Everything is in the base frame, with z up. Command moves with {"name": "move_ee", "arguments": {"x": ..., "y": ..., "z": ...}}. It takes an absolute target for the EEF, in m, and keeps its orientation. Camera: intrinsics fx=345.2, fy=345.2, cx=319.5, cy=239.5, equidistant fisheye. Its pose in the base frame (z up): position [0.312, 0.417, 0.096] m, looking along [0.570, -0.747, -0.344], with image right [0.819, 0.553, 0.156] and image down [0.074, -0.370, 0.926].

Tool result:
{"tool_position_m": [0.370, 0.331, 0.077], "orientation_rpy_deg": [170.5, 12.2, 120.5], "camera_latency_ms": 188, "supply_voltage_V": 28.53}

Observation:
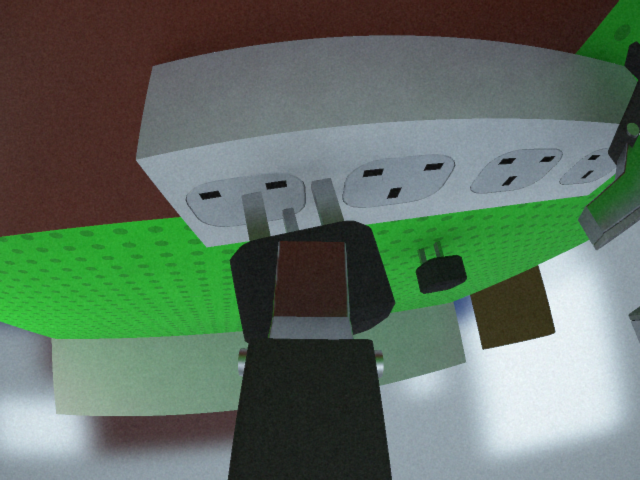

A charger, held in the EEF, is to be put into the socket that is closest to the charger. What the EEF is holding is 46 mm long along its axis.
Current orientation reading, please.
[170.5, 12.2, 120.5]
